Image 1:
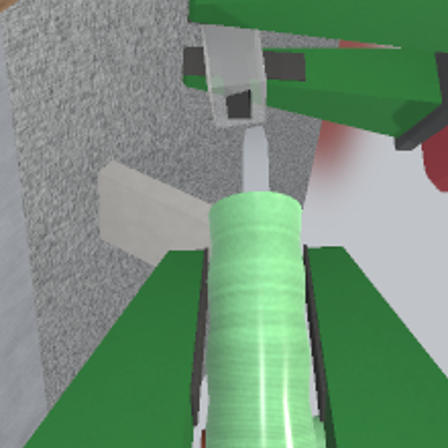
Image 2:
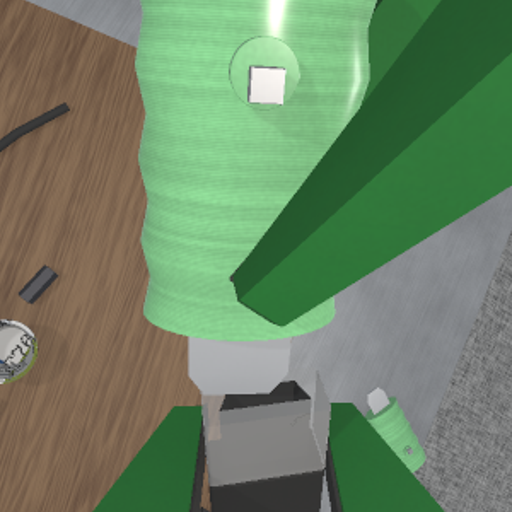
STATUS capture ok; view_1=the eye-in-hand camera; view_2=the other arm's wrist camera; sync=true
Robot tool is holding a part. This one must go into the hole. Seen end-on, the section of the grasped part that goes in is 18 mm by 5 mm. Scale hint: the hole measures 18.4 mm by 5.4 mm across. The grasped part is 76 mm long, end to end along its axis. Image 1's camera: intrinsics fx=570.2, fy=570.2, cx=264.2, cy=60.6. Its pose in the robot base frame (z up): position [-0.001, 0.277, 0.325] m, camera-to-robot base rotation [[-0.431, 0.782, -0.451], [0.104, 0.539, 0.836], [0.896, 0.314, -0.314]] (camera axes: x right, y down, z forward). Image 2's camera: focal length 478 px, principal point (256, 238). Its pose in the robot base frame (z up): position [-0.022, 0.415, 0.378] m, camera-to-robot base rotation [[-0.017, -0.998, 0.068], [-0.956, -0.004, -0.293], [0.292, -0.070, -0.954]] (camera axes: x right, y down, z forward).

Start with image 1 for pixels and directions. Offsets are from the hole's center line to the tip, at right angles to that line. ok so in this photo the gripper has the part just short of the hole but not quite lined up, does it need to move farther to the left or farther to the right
farther to the left
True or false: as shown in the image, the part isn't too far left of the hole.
True
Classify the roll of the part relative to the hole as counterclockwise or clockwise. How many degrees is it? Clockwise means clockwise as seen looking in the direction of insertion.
3.1° clockwise
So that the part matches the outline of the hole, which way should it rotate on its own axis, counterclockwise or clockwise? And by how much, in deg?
3.1° counterclockwise
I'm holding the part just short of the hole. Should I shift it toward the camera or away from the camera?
I should shift it toward the camera.
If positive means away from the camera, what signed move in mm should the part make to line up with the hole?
-5.7 mm
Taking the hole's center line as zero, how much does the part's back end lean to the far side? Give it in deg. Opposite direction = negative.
-5.1
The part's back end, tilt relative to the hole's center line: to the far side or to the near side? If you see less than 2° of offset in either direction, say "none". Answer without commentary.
Near side
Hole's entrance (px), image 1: (239, 106)
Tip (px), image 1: (253, 136)
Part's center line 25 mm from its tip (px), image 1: (255, 252)
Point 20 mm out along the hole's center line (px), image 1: (250, 198)
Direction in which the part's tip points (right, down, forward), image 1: [-0.03, -0.87, 0.49]
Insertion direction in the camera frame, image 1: [-0.14, -0.90, 0.41]
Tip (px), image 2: (236, 388)
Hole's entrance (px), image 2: (263, 394)
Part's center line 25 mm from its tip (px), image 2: (243, 270)
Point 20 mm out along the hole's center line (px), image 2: (264, 316)
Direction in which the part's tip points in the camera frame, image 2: [-0.06, 0.92, 0.39]
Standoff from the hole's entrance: 5.3 mm
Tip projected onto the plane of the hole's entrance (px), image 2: (237, 407)
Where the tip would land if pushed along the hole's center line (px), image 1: (250, 114)
